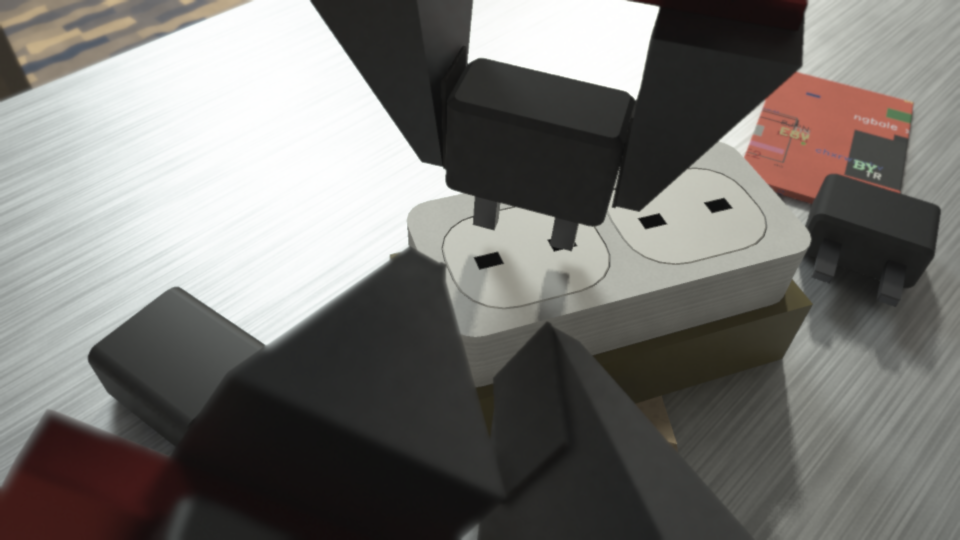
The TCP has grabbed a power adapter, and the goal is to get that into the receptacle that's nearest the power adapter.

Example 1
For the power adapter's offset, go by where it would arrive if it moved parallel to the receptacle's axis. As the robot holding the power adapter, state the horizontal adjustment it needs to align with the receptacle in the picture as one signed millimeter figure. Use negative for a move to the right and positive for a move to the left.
-1.2 mm

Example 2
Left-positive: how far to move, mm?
-1.2 mm

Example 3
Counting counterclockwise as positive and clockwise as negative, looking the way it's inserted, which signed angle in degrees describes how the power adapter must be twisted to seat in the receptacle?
37°

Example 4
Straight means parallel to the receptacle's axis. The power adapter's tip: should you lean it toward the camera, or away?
toward

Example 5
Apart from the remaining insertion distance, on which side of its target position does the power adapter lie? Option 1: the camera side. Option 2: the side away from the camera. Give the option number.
2

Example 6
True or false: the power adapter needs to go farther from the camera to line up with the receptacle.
False

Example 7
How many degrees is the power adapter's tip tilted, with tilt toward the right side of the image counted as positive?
-2°
